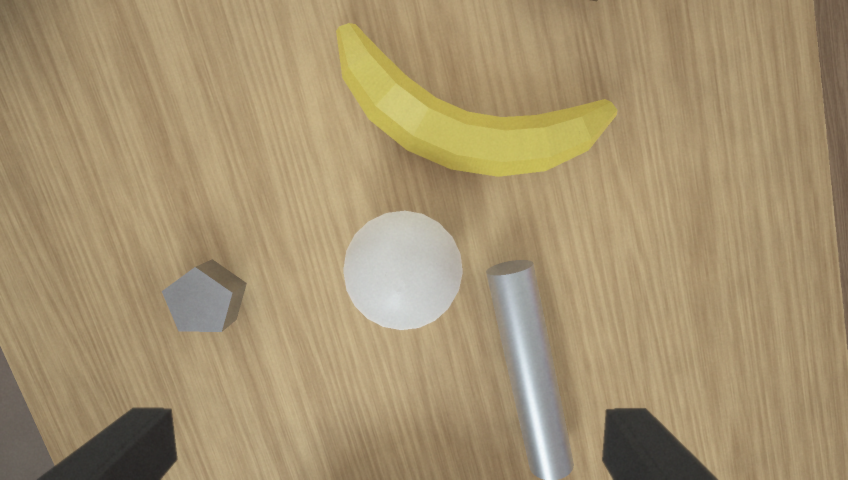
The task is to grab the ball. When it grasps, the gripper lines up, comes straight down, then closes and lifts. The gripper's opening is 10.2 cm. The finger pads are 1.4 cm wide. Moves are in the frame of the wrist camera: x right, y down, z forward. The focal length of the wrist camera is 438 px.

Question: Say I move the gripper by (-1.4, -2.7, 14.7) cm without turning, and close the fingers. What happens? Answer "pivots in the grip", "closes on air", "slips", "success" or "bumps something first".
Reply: success

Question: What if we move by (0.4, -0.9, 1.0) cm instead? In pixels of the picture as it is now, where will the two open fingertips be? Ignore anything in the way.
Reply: (213, 384) and (603, 384)

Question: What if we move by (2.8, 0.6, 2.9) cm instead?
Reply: (320, 412) and (655, 412)

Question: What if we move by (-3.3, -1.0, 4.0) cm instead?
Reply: (143, 351) and (452, 351)

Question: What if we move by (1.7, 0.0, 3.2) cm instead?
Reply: (287, 388) and (616, 388)

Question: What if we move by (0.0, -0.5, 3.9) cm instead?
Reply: (242, 365) and (554, 365)

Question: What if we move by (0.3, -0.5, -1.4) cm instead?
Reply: (151, 439) and (644, 440)
